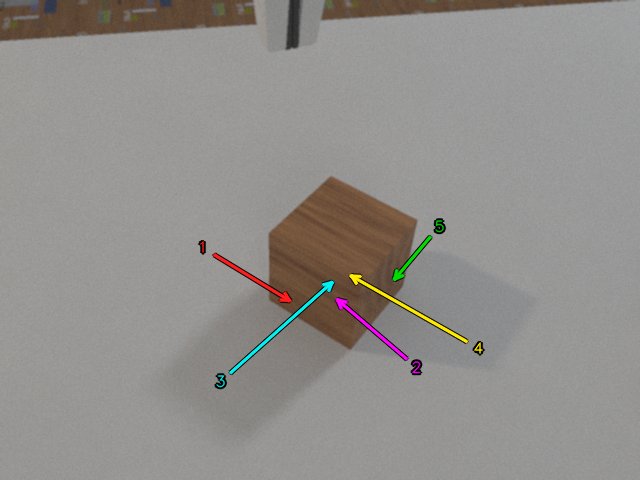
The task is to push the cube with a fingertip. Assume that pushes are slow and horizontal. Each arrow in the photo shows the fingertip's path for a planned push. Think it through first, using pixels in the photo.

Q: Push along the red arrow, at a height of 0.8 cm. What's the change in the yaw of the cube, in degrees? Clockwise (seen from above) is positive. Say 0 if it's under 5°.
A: Center of mass: (340, 261)
Path: (214, 255) to (289, 300)
Looking along the push, its line passes 2.2 cm right of the center of mass.
Pushing on the right turns it counterclockwise.
Answer: -30
